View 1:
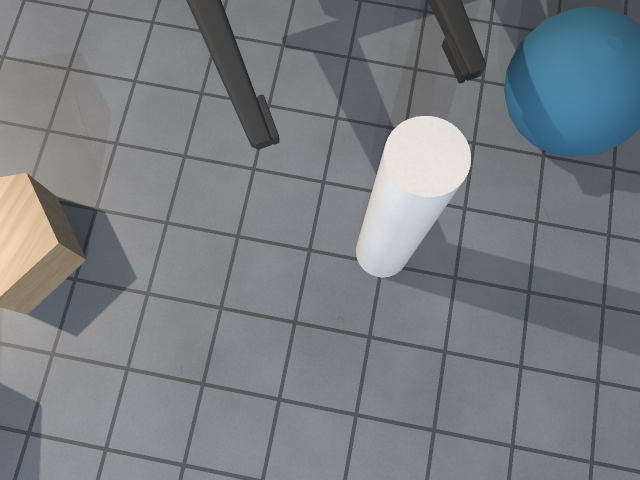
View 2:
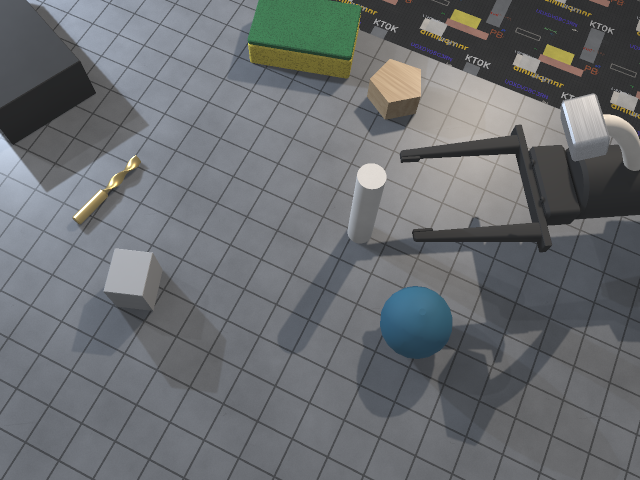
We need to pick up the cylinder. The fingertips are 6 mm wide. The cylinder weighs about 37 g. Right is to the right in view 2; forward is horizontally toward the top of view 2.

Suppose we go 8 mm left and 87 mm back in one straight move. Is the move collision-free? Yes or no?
Yes
